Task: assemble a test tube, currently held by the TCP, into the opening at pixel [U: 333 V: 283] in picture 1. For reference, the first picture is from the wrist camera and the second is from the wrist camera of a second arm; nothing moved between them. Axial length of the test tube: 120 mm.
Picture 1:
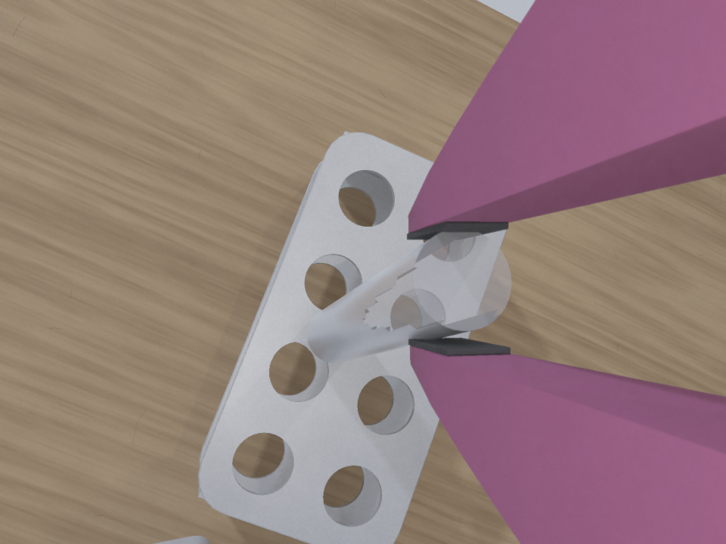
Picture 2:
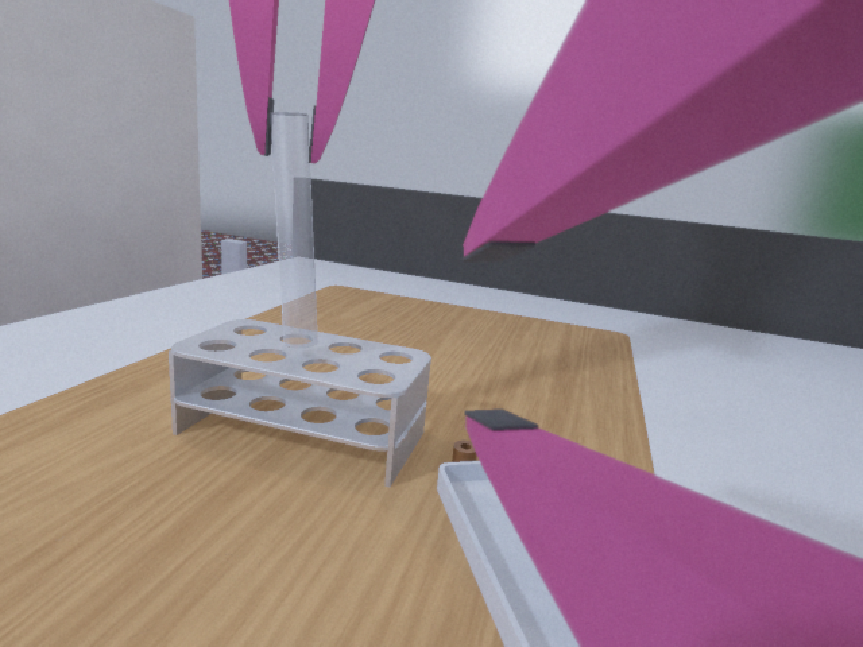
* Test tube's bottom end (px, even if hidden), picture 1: (334,335)
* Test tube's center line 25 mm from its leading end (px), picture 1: (349,328)
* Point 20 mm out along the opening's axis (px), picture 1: (344,278)
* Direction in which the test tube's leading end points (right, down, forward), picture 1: [-0.23, 0.17, 0.96]
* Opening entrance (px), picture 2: (268,355)
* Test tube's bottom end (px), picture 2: (301,343)
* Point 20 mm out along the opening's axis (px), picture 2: (268,321)
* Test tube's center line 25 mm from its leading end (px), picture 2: (298,300)
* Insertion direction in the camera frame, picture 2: [-0.09, 0.95, 0.29]
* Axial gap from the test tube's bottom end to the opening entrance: 8.1 mm
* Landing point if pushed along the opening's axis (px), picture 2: (300,357)
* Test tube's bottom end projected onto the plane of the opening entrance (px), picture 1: (330,335)
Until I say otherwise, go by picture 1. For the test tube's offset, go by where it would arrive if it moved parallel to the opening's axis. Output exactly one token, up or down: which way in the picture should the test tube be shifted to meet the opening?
up
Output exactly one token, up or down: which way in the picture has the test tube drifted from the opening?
down
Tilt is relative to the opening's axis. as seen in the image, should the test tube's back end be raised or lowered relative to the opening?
it should be lowered.
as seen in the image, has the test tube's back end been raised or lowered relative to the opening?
it's been raised.
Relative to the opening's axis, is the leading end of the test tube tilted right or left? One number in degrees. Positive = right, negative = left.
-1
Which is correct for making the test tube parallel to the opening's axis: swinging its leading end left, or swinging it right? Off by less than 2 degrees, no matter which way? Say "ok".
ok
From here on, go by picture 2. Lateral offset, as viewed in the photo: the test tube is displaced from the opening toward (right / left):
Right
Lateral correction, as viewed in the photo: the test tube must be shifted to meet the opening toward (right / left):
Left
